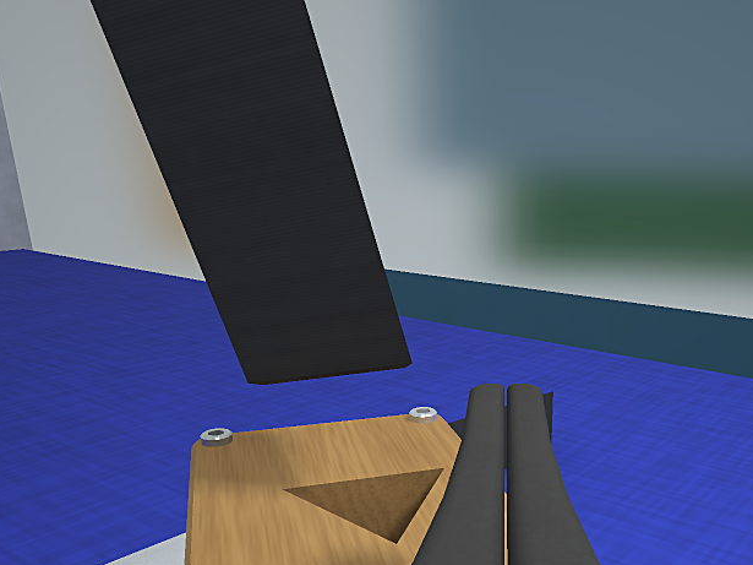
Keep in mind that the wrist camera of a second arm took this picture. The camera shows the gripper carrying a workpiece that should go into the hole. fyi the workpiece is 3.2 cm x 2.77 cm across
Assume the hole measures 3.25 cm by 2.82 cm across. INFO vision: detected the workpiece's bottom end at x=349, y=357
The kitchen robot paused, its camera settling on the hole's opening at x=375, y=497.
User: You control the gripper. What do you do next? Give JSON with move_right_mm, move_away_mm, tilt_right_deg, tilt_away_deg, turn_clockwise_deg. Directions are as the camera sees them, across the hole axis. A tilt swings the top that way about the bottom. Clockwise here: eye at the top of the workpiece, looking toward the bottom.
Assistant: {"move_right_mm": 3.2, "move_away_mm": -6.7, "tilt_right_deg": 14, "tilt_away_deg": 4, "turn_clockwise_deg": 27}
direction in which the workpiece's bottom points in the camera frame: [0.21, 0.86, 0.45]
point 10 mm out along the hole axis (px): x=372, y=448
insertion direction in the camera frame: [-0.01, 0.94, 0.35]
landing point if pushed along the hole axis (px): x=357, y=484
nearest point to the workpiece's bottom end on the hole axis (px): x=368, y=366
